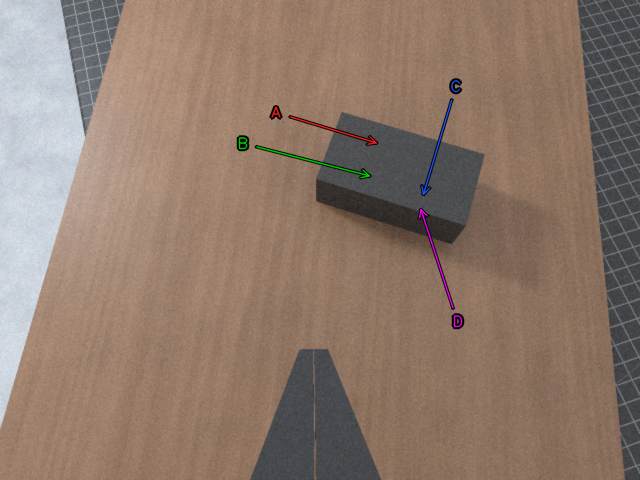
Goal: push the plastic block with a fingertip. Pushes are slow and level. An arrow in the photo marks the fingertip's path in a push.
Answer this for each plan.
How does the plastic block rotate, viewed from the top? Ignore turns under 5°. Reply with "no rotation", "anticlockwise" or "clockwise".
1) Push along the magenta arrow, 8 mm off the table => anticlockwise
